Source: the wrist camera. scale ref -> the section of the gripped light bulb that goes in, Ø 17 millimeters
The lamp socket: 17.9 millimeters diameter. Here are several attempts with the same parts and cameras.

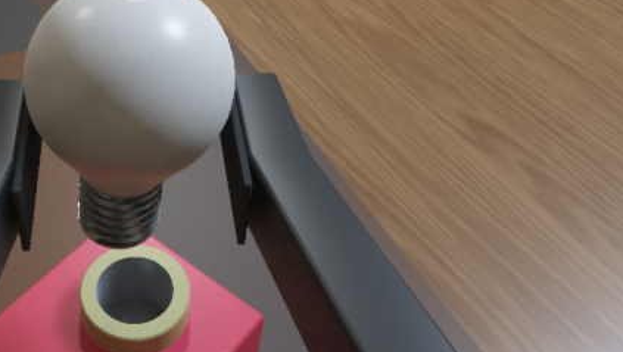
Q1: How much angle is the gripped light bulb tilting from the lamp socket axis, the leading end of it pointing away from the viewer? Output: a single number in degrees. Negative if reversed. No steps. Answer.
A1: +1
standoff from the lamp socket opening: 25.8 mm

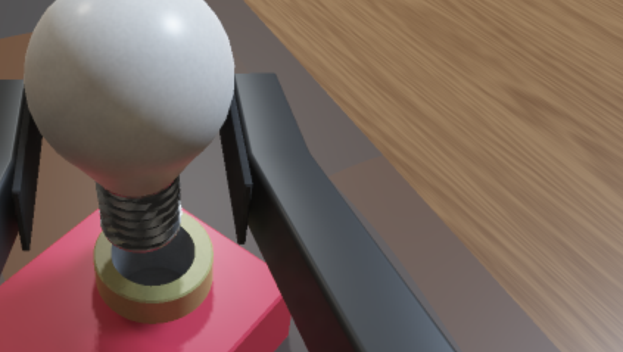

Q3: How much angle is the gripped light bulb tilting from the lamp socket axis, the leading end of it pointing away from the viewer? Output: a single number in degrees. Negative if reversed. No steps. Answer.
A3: +1
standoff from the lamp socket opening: 8.1 mm

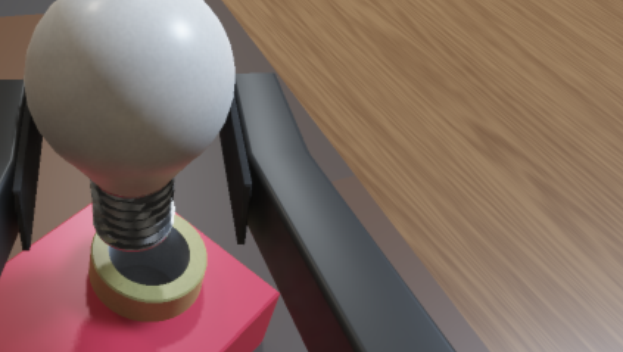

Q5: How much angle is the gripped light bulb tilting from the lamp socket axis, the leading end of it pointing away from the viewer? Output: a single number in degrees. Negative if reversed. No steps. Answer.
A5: +1
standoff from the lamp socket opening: 10.9 mm

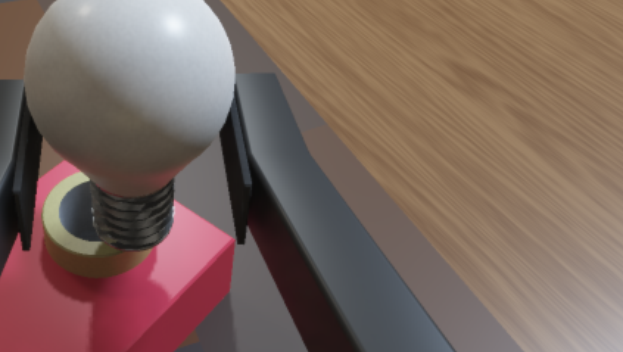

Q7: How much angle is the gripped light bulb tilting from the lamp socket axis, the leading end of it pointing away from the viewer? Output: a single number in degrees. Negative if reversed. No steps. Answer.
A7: 0
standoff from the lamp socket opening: 5.7 mm

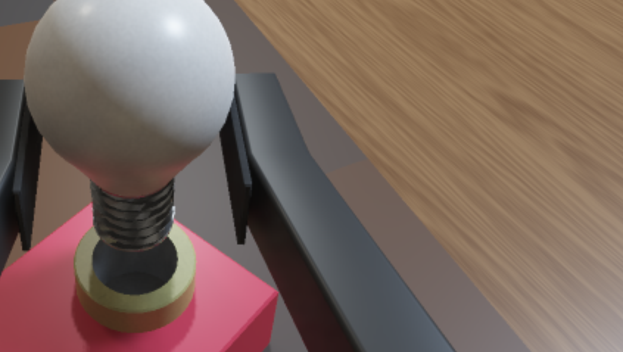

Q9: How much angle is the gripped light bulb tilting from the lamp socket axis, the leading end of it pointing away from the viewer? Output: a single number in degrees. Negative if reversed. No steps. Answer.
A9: 0
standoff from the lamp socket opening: 6.7 mm

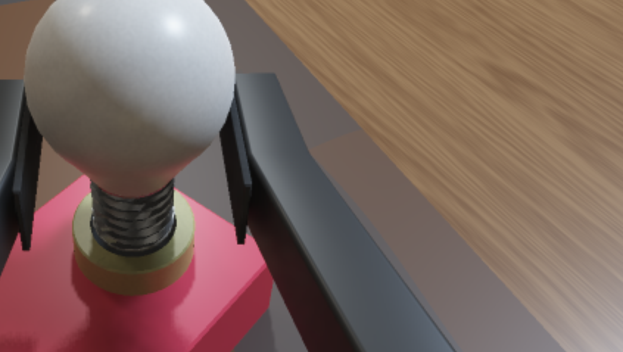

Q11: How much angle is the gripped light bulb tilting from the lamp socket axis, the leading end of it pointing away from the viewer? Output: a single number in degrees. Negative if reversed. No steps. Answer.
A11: 0
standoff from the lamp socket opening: 0.1 mm
